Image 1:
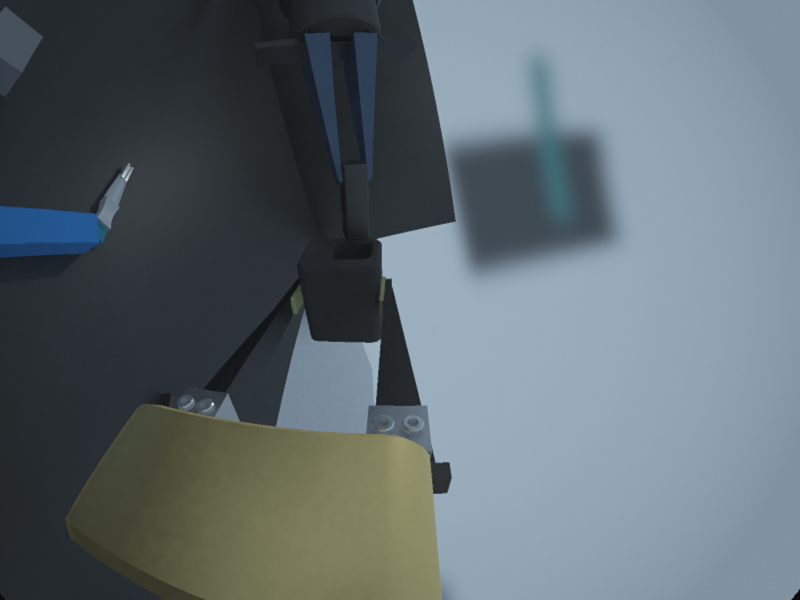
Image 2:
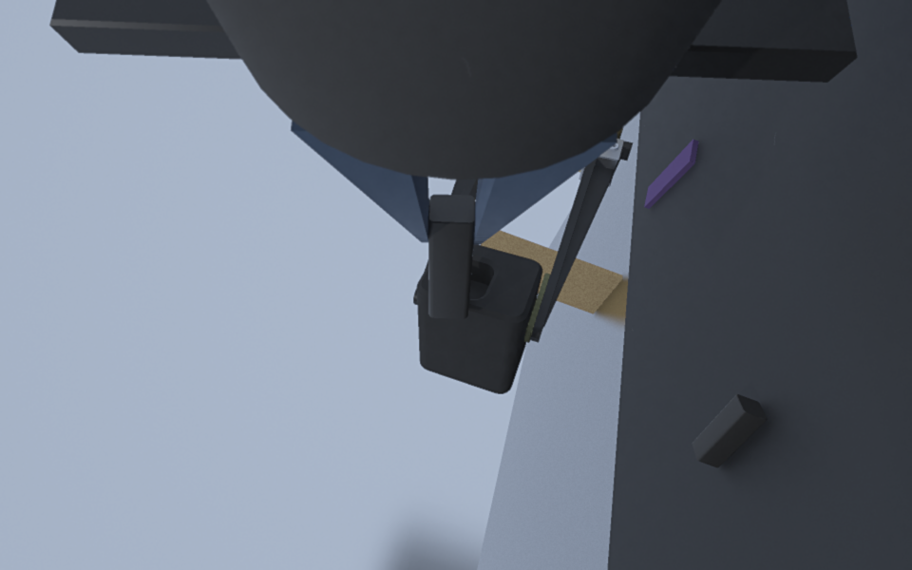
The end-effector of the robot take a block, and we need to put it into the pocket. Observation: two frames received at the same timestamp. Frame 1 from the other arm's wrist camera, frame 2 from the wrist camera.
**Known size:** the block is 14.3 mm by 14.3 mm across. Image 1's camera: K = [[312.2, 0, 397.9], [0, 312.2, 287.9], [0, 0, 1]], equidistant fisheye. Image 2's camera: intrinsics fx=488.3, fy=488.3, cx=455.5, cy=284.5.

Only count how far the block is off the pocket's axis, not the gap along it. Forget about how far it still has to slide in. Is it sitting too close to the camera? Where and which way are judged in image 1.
No

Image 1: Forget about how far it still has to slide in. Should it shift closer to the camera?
Yes

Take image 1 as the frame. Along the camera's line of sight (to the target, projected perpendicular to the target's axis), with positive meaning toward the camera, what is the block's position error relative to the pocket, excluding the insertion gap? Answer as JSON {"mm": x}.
{"mm": -18}

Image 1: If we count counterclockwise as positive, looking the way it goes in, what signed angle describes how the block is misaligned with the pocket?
20°

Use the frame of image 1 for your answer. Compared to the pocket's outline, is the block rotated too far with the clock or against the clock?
against

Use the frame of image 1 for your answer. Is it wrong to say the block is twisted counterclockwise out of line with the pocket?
No

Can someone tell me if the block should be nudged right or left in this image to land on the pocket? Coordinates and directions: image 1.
It should be nudged left.

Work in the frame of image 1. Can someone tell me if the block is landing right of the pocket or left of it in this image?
It's landing right of it.

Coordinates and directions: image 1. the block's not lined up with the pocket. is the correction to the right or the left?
to the left
